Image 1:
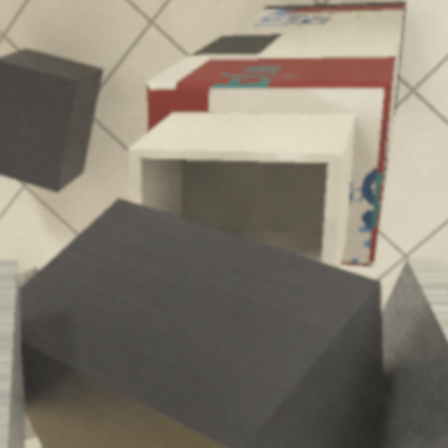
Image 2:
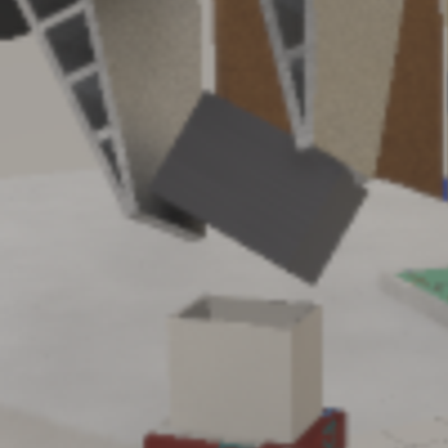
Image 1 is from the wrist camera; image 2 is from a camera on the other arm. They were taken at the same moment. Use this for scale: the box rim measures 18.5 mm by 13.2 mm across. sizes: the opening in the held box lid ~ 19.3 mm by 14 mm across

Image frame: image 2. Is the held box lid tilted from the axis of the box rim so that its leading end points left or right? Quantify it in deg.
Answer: left, 32°

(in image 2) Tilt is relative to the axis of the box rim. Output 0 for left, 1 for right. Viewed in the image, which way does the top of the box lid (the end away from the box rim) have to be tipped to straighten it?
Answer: 0

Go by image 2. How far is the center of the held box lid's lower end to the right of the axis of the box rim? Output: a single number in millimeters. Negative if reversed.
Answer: -1

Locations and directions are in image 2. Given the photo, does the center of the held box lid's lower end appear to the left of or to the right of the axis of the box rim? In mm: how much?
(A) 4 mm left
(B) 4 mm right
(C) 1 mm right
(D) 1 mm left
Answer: D

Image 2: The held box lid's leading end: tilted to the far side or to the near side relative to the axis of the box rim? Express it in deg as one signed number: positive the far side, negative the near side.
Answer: -12

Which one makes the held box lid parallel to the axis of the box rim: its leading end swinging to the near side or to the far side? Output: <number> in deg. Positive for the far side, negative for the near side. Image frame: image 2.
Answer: 12

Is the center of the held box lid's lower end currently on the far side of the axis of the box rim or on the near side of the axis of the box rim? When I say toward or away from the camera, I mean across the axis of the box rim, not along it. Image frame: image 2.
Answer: far side

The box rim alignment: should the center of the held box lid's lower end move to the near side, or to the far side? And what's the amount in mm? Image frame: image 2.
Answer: near side, 6 mm

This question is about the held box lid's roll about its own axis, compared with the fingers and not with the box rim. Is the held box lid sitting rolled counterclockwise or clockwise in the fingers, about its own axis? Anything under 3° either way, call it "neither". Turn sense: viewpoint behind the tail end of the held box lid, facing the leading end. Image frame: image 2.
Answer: counterclockwise

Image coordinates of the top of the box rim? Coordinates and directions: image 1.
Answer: [229, 224]

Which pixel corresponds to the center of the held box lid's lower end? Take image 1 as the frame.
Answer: [251, 317]

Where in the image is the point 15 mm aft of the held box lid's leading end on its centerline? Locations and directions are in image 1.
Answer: [137, 444]

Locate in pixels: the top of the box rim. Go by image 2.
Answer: [245, 310]

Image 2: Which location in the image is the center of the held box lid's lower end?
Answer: [232, 239]

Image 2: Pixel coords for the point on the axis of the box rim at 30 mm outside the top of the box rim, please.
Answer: [238, 99]

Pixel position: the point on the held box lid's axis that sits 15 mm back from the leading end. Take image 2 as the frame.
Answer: [284, 150]

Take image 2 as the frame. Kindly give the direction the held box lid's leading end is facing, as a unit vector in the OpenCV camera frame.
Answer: [-0.49, 0.85, 0.18]

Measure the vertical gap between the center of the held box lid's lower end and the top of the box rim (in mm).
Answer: 9 mm

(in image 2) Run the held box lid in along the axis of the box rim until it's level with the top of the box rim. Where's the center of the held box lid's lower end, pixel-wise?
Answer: [234, 300]

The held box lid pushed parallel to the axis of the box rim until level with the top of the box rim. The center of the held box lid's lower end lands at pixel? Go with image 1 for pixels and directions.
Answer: [268, 277]

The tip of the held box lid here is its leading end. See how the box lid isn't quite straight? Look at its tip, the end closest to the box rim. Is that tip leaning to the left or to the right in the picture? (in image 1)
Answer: Right

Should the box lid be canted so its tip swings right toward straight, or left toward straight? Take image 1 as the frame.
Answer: Left
